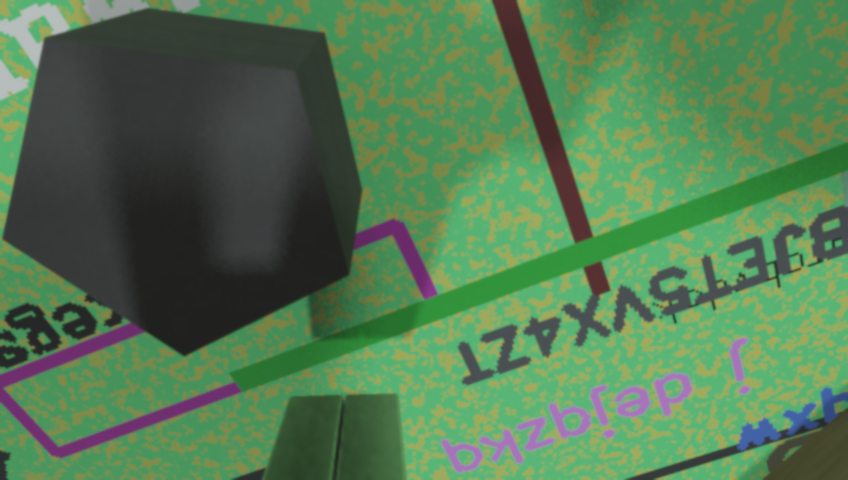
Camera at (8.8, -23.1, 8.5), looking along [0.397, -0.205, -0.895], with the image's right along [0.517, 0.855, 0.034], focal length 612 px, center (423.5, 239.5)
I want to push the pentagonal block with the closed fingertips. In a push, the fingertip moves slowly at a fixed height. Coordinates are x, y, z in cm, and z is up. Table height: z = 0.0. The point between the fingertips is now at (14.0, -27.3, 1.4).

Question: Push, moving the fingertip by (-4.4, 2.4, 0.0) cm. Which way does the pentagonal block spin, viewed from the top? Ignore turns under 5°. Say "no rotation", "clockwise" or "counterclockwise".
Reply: counterclockwise

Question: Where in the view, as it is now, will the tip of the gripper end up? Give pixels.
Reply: (304, 91)
